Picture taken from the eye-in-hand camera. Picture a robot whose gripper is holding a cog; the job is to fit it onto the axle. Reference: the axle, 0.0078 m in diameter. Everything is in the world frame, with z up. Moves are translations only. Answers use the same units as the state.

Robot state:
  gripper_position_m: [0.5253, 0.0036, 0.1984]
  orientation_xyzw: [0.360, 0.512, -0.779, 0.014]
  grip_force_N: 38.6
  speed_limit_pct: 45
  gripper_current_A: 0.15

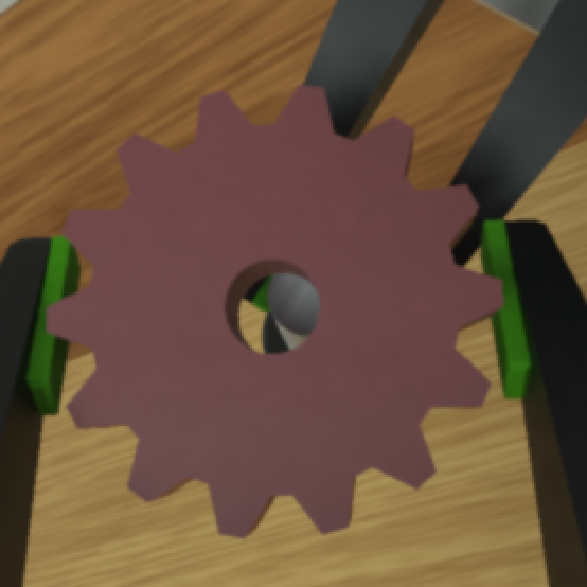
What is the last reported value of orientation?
[0.360, 0.512, -0.779, 0.014]
